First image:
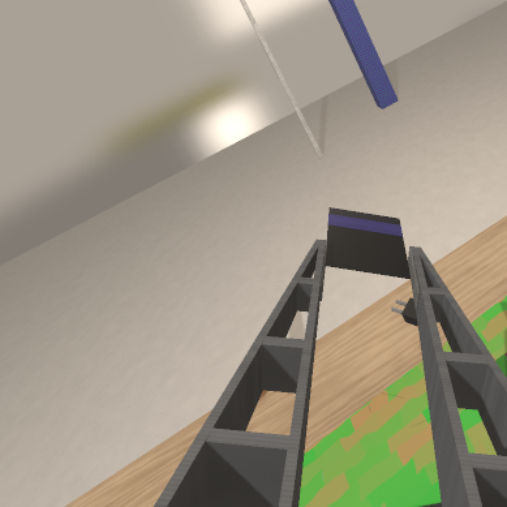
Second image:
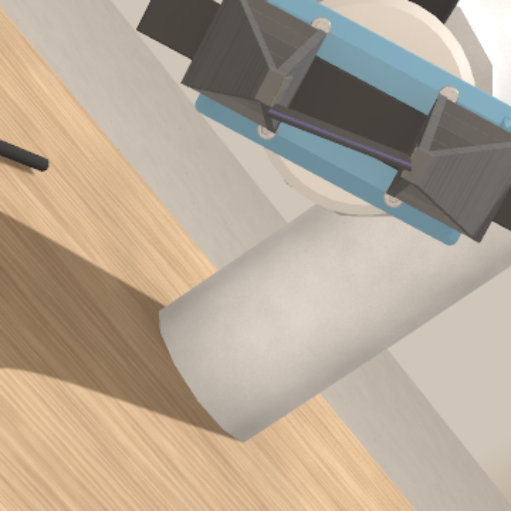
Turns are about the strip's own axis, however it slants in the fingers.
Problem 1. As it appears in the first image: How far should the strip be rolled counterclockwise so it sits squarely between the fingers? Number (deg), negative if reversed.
+6.9
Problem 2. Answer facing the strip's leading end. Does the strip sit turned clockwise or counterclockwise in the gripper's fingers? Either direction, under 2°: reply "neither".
counterclockwise
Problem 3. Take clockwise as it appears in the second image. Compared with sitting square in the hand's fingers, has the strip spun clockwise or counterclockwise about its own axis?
counterclockwise
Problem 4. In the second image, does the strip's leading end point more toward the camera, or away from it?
toward
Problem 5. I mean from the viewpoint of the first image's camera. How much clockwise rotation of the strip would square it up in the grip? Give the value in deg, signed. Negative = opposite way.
-6.9
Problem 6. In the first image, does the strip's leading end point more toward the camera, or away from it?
away
